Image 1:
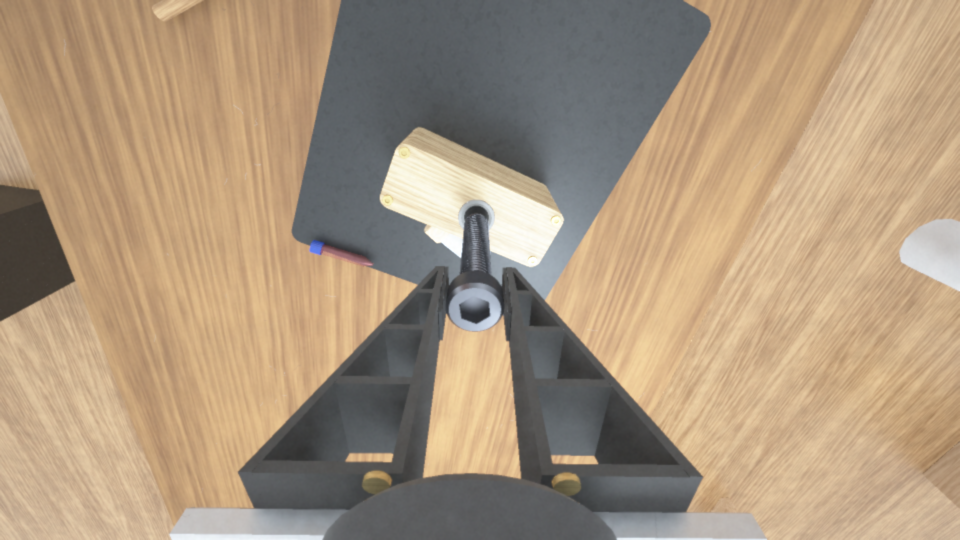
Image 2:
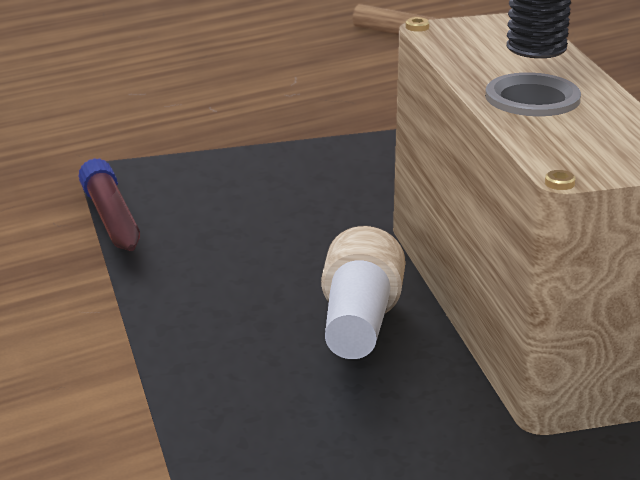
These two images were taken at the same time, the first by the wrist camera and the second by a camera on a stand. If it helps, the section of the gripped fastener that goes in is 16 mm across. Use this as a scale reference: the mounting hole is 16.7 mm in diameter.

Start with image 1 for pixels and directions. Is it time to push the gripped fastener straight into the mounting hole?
Yes. It's lined up and straight, so push it straight in.
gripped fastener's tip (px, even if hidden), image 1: [476, 224]
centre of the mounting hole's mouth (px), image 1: [476, 218]
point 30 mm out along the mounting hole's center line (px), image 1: [476, 236]
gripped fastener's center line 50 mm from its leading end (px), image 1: [475, 260]
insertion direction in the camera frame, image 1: [0.00, -0.48, 0.88]
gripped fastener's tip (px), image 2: [536, 48]
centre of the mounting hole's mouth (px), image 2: [533, 89]
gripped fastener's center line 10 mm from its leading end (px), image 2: [539, 10]
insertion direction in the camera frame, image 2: [0.00, 0.88, 0.47]
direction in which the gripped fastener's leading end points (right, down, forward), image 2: [0.00, 0.88, 0.47]
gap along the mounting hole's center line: 11.3 mm
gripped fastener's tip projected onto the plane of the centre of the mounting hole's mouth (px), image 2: [533, 89]
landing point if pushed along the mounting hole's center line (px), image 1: [476, 218]
